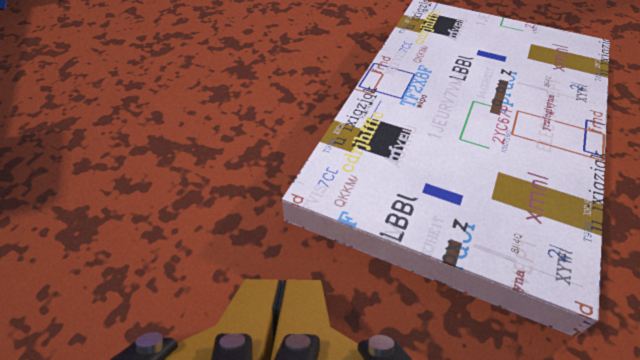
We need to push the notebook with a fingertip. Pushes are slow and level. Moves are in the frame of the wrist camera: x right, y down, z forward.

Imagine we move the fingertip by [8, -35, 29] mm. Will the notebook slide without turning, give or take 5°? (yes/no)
no

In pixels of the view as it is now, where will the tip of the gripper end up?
[315, 171]

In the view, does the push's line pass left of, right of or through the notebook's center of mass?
Left of it

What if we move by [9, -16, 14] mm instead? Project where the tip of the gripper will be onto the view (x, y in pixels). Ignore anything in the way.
[318, 233]

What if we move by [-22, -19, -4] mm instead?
[194, 230]
